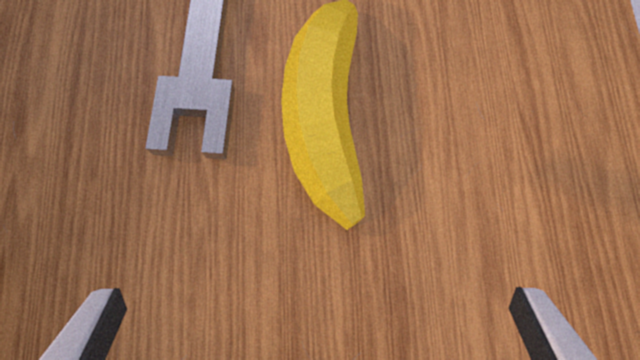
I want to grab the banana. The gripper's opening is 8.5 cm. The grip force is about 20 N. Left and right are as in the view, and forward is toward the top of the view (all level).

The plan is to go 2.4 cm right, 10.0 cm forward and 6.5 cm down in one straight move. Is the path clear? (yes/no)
yes
